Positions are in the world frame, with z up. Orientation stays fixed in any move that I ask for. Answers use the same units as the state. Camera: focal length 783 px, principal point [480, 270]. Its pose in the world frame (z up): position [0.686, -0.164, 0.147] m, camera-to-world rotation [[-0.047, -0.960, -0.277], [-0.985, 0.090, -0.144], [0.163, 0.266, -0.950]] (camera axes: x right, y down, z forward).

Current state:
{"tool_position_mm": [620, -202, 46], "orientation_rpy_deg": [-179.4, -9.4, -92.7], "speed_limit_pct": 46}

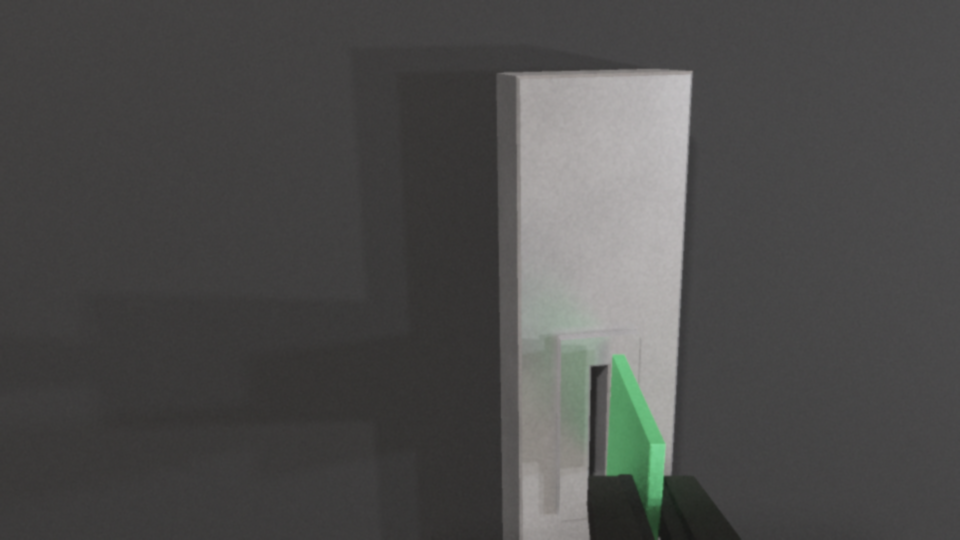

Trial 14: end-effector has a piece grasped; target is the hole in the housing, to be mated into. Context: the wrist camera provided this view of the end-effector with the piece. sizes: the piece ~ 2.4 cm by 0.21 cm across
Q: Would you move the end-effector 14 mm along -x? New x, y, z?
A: [606, -202, 46]
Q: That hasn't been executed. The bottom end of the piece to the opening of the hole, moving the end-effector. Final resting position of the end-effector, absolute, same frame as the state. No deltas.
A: [616, -200, 42]
